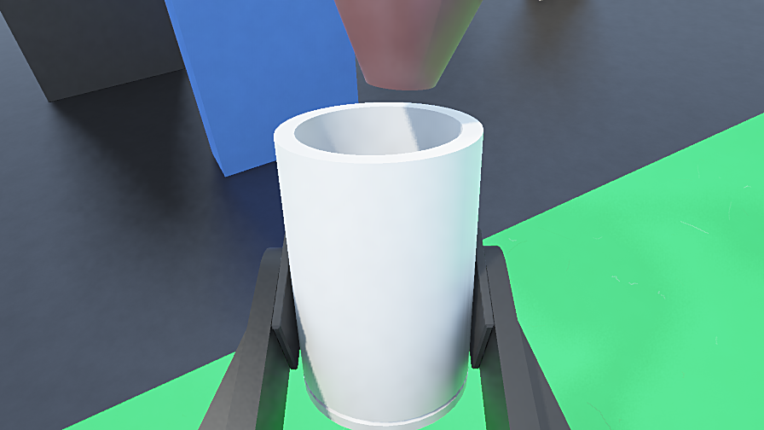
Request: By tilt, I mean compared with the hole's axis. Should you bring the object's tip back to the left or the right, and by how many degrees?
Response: The right, 4°
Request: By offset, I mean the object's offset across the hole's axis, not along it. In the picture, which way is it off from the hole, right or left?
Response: right
